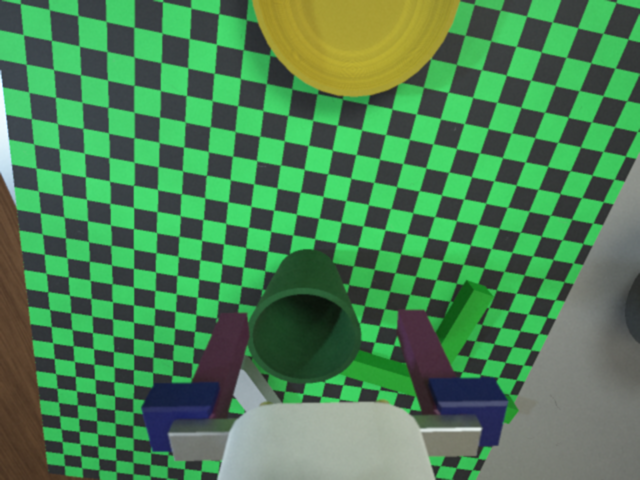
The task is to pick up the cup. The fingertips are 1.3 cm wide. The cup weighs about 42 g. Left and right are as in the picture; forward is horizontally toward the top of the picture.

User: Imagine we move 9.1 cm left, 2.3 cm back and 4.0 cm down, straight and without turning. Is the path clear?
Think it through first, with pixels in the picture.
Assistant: Path of the gripper's tip: (322, 321) to (168, 316)
Height above the table: 9.3 cm to 5.3 cm
After 7.6 cm, a finger hits the cup at (263, 307).
Answer: No.

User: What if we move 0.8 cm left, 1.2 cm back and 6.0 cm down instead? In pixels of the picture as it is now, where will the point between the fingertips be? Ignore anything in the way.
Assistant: (309, 283)

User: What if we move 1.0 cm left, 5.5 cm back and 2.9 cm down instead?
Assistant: (305, 371)

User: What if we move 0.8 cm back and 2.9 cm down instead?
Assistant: (322, 303)

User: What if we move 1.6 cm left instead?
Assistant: (288, 322)

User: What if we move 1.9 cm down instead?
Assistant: (322, 301)

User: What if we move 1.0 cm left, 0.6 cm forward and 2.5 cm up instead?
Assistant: (297, 345)

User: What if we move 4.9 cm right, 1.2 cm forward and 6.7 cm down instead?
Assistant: (400, 244)
